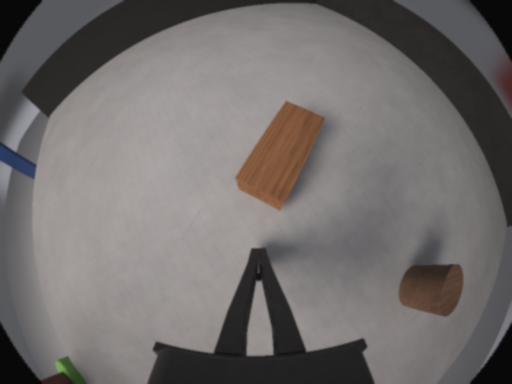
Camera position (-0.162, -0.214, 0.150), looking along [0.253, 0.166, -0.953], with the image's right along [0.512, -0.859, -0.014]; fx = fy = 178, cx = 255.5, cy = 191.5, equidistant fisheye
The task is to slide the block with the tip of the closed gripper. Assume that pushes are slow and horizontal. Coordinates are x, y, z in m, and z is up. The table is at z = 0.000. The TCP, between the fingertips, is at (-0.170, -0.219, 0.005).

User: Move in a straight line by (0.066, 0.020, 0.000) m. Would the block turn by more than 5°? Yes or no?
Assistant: No

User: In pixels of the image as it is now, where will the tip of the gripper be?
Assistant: (277, 178)

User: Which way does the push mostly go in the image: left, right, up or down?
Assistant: up

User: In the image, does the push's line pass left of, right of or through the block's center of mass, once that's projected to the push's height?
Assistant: Through it
